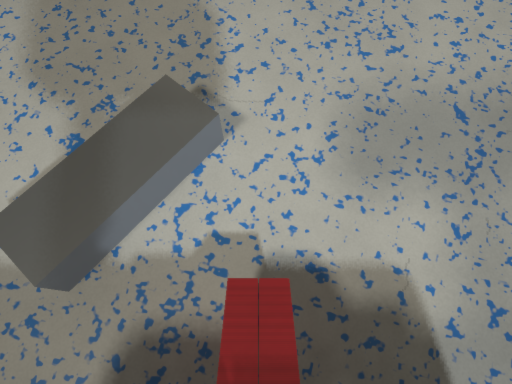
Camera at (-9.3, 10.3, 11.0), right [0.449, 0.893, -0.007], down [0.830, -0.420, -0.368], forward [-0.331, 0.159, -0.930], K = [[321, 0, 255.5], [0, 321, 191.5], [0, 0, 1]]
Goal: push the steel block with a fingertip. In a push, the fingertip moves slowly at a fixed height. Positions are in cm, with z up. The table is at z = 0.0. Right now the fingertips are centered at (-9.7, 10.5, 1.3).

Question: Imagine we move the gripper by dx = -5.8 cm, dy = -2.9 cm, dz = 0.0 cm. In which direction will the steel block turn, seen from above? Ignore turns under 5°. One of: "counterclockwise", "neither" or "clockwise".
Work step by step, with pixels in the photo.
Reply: The push goes from (258, 302) to (103, 178).
In the photo, it goes mostly left.
The center of mass is at (119, 177). Projected to the push's height, it's at (115, 173).
The push's line passes below the center of mass.
Pushing left, below the center of mass, turns it clockwise.
Answer: clockwise
